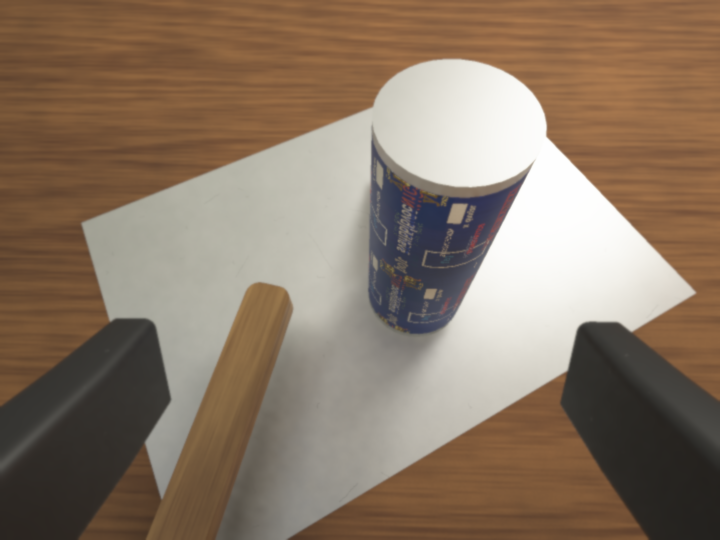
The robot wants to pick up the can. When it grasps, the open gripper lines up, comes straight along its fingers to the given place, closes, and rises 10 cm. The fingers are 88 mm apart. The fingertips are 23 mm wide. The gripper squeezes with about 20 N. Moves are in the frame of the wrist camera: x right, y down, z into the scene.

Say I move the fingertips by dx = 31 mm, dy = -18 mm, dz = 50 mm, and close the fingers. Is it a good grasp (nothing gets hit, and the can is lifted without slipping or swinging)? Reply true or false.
false
